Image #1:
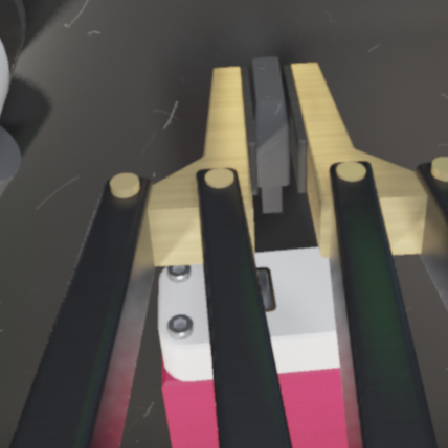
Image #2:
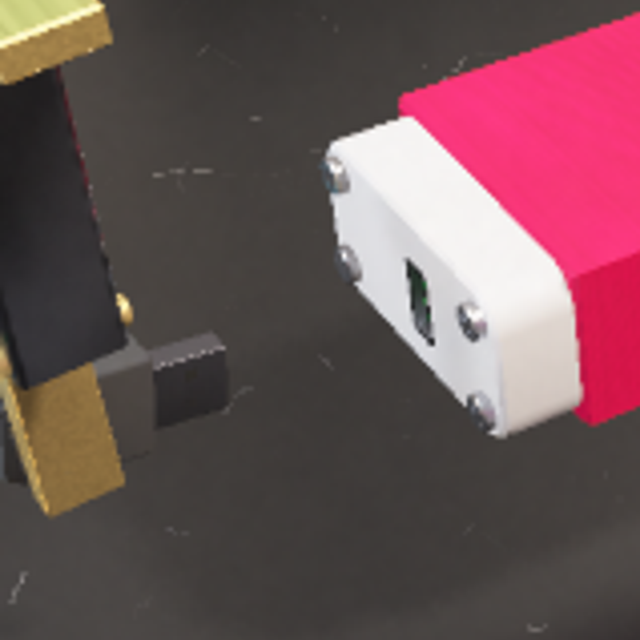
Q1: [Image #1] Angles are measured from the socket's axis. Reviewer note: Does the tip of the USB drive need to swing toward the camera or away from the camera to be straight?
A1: The tip needs to swing 6° toward the camera.

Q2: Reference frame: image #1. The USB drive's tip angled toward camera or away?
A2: away

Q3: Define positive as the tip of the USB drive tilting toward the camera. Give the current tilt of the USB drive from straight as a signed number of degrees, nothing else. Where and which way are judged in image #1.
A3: -6

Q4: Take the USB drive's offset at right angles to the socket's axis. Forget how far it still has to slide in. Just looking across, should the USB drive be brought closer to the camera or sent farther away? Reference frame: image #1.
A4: closer

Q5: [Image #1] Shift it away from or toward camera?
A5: Toward

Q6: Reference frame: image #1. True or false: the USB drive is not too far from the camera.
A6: False

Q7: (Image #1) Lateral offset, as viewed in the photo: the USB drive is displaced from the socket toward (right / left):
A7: Right

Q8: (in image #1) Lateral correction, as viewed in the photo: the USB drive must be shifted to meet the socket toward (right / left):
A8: Left

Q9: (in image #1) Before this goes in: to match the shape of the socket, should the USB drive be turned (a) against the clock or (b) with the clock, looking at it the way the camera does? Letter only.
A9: a
